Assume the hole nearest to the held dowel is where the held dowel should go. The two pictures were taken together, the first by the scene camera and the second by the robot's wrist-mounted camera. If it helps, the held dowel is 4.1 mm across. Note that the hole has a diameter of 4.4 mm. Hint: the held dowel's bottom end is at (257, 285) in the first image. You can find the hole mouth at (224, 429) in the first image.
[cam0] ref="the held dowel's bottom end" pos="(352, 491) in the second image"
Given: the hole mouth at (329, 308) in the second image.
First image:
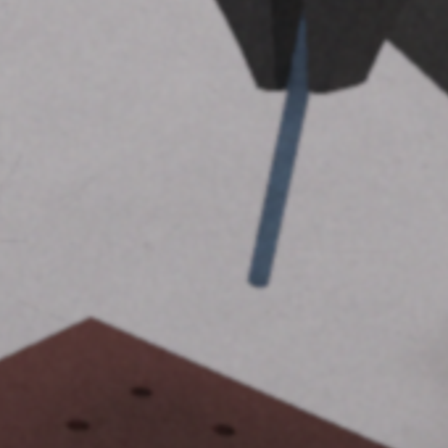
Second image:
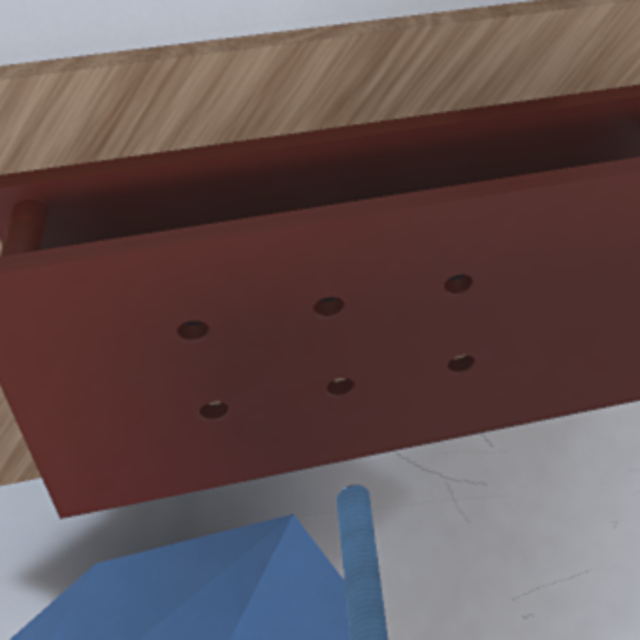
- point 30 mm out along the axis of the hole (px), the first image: (245, 288)
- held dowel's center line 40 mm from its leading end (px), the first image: (301, 76)
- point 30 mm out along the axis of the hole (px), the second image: (344, 500)
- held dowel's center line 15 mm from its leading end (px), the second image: (366, 614)
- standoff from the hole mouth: 30 mm
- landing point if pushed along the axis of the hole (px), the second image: (335, 297)
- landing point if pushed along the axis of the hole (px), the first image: (235, 427)
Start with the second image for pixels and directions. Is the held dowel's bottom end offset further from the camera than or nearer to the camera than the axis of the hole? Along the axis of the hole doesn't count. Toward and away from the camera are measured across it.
nearer
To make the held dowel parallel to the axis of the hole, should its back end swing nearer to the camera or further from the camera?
further
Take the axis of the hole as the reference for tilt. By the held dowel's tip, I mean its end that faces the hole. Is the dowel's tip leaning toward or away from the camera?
It's leaning away from the camera.
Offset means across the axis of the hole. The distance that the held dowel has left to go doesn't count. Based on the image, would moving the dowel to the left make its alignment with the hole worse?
No
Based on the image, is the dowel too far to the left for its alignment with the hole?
No
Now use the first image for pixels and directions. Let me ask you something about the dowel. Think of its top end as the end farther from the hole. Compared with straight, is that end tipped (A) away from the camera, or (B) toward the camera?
A
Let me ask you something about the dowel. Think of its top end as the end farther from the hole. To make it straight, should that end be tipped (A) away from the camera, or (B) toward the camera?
B
